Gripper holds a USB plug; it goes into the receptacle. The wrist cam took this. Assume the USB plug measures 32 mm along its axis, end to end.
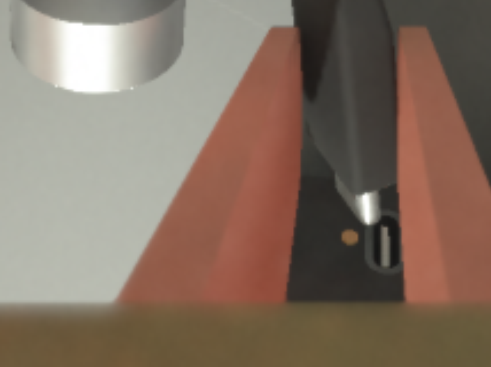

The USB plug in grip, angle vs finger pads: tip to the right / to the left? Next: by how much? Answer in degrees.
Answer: right, 4°
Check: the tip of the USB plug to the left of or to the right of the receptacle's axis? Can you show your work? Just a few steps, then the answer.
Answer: Tip at [358, 202], receptacle at [386, 241]
Gap along the axis ≈ 11.2 mm
Pushed straight in, it lands at [348, 271]
Its miss has a component of 32.7 px to the left
Scale that way ≈ 8.41 px/mm
Offset = 32.7 / 8.41 = 3.9 mm
So: left
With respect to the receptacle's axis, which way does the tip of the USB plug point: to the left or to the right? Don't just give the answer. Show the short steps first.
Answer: Tip at [358, 202]
20 mm back along its center line: [345, 62]
If it were straight, that would be at [378, 64]
The difference has a component of 33.0 px to the left
At about 9.53 px/mm, that's 33.0 / 9.53 = 3.5 mm
Its rear end leans asin(3.5 / 20) = 10° that way, so its tip points to the right
So: right
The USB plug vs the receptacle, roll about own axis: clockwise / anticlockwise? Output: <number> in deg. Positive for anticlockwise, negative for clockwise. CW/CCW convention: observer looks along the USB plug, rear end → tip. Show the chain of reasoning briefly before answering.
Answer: Across its tip, its midline runs from [348, 206] to [368, 198]
Matched to the receptacle, that would run from [347, 203] to [369, 202]
So it's rolled about 26° anticlockwise
So: 26
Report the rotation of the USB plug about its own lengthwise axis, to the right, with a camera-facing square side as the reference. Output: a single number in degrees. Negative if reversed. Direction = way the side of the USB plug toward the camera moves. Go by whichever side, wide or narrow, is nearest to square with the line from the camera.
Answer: 22
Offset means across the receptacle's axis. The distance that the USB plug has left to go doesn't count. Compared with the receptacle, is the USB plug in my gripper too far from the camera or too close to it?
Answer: It's too close to the camera.
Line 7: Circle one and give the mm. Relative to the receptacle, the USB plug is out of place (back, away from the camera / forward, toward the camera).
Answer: Forward, toward the camera, 5.9 mm
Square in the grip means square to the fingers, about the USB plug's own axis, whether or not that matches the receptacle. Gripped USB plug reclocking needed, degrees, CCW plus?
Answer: -26°
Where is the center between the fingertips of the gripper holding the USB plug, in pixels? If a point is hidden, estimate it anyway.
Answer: [349, 92]
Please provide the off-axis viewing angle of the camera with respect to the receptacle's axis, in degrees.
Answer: 45°
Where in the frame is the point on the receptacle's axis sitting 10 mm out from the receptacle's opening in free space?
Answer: [396, 180]
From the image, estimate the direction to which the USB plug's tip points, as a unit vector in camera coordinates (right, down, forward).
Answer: [0.07, 0.81, 0.59]
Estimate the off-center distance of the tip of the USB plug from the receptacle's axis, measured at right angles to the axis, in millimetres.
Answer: 7.1 mm
